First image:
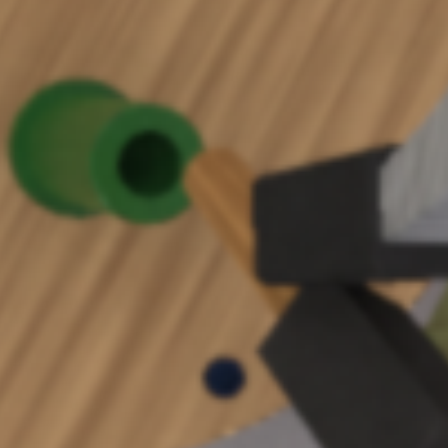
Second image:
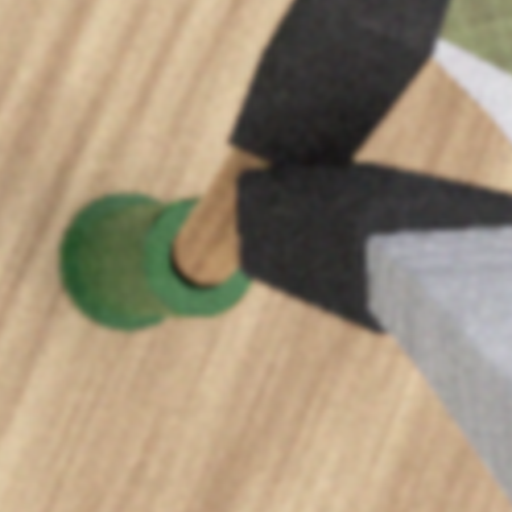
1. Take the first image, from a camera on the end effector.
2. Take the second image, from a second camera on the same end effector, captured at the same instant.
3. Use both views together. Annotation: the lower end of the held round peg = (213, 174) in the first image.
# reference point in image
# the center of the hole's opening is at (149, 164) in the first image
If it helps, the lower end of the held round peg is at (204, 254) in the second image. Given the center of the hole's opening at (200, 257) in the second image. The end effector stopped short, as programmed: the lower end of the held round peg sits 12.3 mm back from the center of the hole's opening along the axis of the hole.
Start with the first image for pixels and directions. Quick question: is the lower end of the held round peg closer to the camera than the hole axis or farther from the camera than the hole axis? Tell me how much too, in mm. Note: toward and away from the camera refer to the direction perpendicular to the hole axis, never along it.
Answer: Farther, 3.2 mm

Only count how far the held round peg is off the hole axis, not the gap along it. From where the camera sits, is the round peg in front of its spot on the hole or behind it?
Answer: behind

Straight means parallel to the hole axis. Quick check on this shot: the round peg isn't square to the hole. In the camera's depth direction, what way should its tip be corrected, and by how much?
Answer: Away from the camera, 5°

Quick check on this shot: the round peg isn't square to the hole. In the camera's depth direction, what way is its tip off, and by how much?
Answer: Toward the camera, 5°

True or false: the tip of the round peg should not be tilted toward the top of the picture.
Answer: True

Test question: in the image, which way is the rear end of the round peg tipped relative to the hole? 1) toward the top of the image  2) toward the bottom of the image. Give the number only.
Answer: 2
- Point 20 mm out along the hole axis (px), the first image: (205, 177)
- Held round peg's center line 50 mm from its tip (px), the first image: (397, 417)
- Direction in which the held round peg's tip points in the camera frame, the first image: [-0.22, -0.41, 0.88]
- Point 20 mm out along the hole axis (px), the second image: (258, 254)
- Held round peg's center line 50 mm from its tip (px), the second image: (347, 41)
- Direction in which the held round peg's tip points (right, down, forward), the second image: [-0.15, 0.51, 0.85]
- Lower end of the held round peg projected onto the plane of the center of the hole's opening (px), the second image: (171, 256)
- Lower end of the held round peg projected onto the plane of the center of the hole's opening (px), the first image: (179, 166)

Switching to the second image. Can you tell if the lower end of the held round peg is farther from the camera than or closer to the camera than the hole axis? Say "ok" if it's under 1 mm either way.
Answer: Closer

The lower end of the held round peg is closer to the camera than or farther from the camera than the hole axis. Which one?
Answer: Closer

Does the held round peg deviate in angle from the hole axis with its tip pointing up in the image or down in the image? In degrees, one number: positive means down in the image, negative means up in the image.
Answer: +19

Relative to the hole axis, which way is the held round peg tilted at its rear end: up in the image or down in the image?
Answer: Up
